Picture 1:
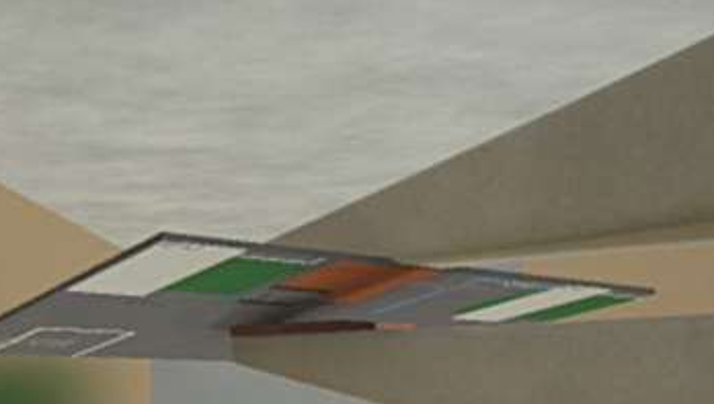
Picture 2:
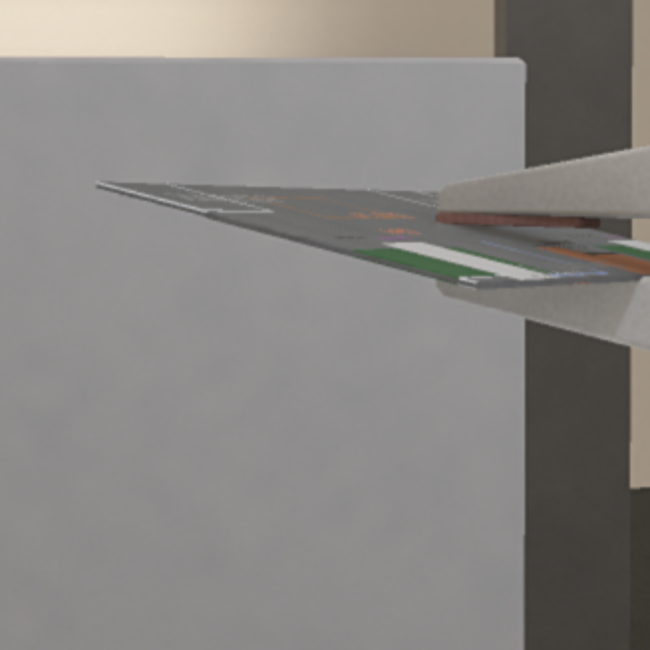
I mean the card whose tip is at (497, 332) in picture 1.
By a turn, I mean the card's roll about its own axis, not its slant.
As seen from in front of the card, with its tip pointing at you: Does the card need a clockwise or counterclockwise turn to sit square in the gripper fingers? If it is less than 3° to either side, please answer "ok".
Counterclockwise
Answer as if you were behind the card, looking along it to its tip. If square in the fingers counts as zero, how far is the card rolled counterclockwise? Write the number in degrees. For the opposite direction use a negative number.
11
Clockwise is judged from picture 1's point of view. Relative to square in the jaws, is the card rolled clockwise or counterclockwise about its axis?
Counterclockwise
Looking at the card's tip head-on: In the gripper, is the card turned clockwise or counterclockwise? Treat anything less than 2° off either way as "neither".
Clockwise
